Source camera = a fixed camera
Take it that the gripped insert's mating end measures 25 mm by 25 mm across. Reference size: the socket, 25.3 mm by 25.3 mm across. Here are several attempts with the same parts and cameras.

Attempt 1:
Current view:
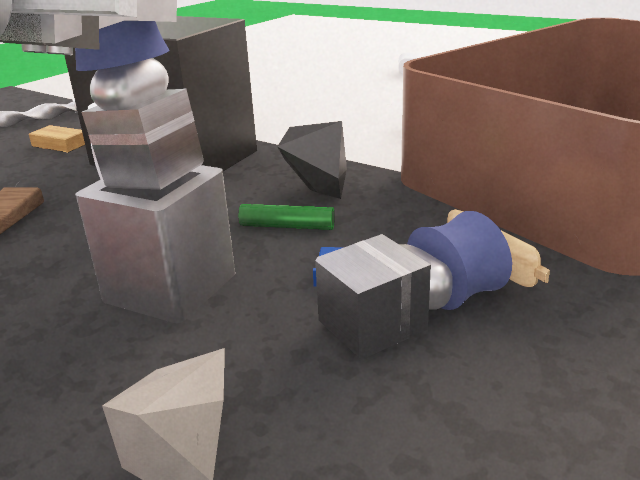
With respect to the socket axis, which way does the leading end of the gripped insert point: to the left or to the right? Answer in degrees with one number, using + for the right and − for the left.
5

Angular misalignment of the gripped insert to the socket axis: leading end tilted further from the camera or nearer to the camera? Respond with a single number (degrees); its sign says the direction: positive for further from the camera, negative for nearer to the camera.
-5

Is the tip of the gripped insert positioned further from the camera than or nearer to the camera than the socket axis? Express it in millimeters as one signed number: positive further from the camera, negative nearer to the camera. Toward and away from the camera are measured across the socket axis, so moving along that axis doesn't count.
0.5
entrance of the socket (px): (151, 181)

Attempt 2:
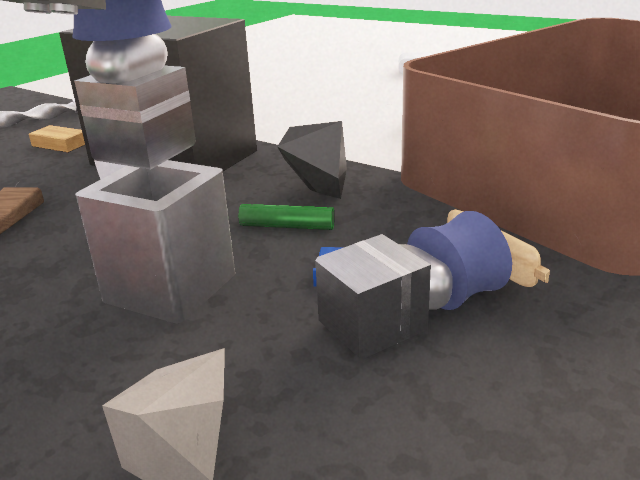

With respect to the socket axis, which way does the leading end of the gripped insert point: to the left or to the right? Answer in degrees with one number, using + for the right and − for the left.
0

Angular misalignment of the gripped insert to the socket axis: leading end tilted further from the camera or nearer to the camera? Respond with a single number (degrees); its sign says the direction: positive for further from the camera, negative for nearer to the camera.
0

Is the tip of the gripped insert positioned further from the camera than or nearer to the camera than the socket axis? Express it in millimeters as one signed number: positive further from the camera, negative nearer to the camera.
0.0
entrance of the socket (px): (151, 181)

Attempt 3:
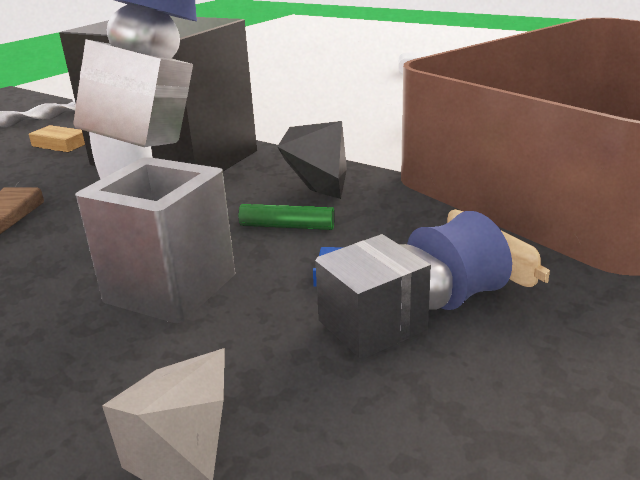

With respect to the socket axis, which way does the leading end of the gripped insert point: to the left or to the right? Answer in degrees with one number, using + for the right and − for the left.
-20

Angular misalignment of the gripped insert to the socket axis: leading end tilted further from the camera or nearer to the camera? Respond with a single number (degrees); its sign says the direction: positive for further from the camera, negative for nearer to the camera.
-8

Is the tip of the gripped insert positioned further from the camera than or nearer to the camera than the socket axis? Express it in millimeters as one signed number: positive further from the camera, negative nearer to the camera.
-5.2
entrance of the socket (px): (151, 181)

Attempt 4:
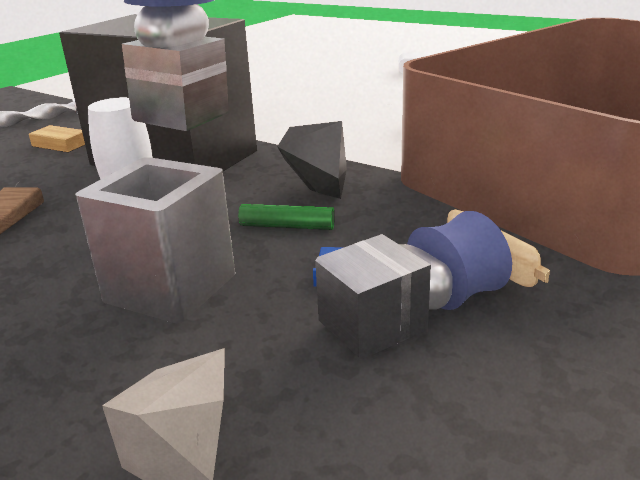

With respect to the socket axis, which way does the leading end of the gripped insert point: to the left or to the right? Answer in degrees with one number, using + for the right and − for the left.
-3

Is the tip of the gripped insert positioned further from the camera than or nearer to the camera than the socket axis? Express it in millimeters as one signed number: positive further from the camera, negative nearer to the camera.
16.3
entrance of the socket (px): (151, 181)

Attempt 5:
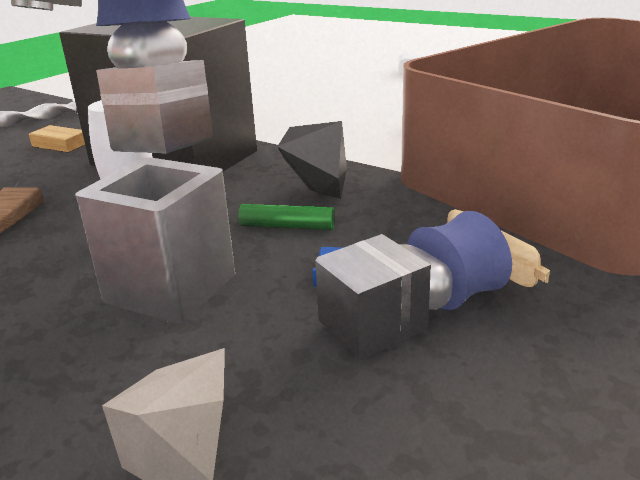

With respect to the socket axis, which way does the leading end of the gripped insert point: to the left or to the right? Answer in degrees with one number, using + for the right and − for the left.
-1

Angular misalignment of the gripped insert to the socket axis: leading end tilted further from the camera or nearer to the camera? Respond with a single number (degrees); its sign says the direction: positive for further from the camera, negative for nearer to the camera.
-10

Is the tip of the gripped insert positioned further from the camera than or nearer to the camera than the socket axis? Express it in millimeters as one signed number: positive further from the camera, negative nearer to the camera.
1.4
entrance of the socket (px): (151, 181)

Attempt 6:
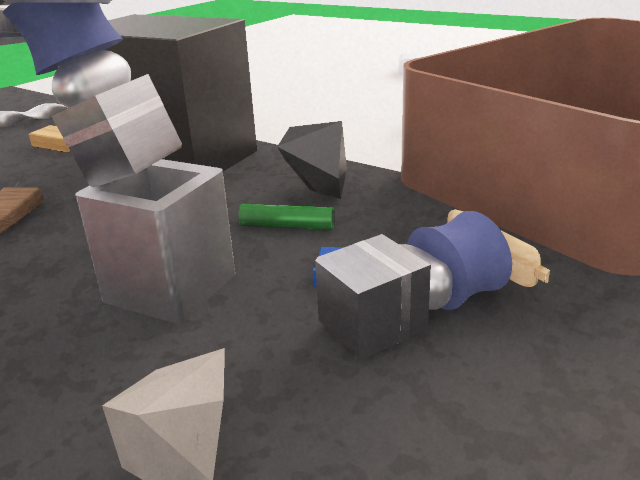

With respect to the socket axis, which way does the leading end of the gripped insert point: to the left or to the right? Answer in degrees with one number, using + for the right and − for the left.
16

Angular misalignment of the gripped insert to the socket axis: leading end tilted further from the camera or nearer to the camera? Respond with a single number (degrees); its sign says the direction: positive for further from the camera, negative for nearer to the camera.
-14

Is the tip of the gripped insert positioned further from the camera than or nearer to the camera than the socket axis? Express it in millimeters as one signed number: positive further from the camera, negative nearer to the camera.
2.9
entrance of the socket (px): (151, 181)

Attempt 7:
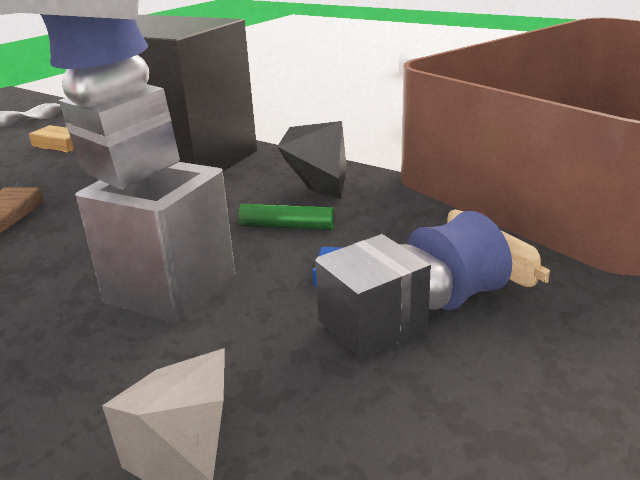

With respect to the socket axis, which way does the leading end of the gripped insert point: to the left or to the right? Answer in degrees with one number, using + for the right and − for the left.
4

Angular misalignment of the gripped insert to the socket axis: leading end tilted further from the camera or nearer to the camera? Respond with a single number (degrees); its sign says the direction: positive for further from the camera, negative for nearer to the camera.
3

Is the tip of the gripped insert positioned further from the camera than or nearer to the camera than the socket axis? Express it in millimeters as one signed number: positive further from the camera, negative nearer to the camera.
5.3
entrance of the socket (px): (151, 181)
